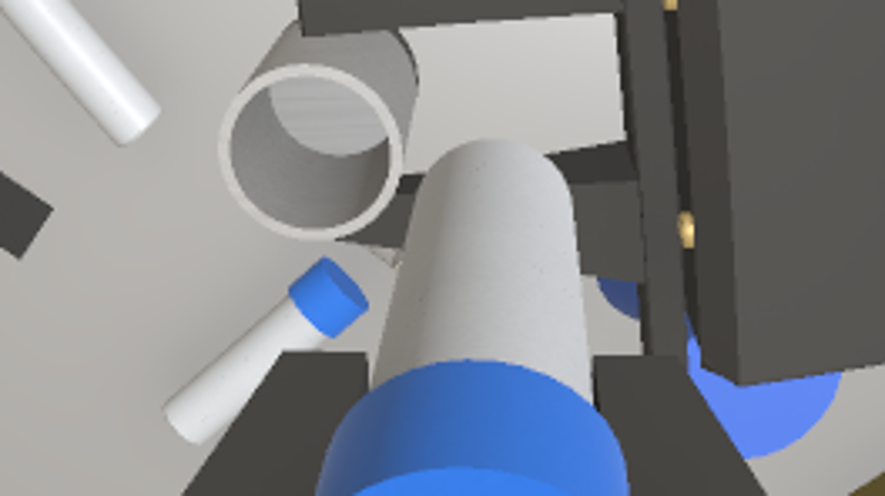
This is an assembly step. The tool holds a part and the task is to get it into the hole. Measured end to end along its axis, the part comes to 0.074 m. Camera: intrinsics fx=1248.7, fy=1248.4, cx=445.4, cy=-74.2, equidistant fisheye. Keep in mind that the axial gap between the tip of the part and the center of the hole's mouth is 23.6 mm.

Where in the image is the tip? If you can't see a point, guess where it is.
(493, 210)
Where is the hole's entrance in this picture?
(309, 154)
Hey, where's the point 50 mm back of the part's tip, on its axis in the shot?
(479, 425)
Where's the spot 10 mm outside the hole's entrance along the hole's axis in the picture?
(298, 178)
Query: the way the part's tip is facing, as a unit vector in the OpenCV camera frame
[0.06, -0.13, 0.99]
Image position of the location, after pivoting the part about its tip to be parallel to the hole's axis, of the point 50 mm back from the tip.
(495, 431)
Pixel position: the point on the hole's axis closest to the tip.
(282, 216)
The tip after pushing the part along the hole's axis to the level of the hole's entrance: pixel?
(493, 148)
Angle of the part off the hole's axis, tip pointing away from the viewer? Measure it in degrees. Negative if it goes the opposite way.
0
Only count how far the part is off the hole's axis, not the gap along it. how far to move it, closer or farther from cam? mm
farther, 6.4 mm
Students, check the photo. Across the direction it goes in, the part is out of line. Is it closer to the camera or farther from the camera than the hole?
Closer
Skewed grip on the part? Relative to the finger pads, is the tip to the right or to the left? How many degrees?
Right, 2°
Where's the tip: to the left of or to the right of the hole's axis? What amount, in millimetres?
Right, 24.1 mm
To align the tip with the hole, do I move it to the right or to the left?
Left
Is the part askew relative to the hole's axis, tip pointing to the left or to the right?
Right
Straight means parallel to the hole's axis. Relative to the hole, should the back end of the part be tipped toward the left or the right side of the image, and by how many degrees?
Toward the right side, 2 degrees
